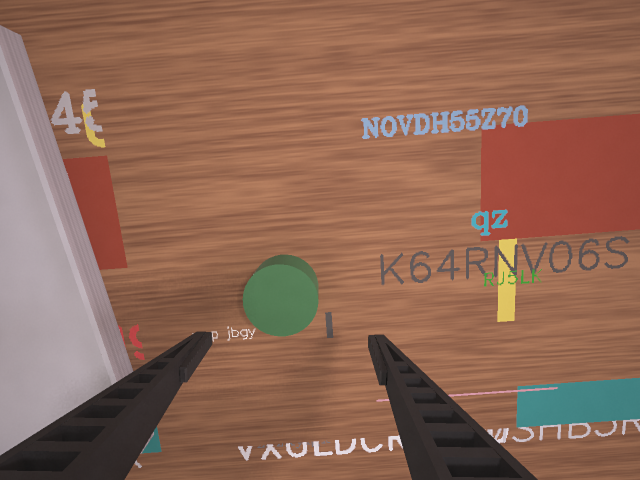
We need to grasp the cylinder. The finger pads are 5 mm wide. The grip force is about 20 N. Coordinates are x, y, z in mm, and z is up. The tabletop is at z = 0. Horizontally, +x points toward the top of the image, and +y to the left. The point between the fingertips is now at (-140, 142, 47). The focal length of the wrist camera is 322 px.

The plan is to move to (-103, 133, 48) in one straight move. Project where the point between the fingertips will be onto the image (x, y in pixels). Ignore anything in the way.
(315, 245)

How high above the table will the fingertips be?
48 mm

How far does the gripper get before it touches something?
All the way

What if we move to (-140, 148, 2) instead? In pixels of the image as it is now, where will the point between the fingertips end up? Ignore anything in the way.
(287, 298)

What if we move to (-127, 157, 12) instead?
(266, 280)
